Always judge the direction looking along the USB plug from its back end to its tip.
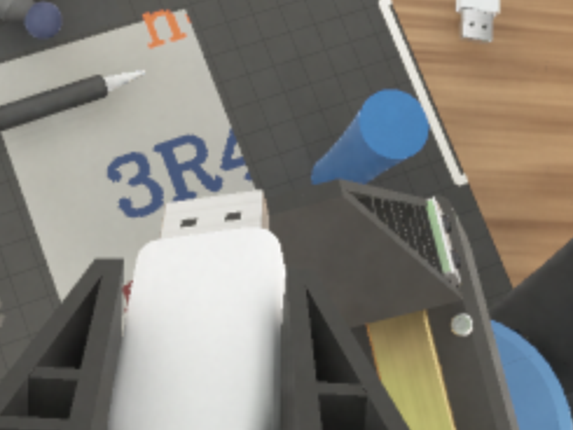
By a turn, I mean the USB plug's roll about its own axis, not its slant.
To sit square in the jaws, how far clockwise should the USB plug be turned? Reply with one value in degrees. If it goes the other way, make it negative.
14

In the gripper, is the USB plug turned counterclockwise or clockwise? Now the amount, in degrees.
counterclockwise, 14°
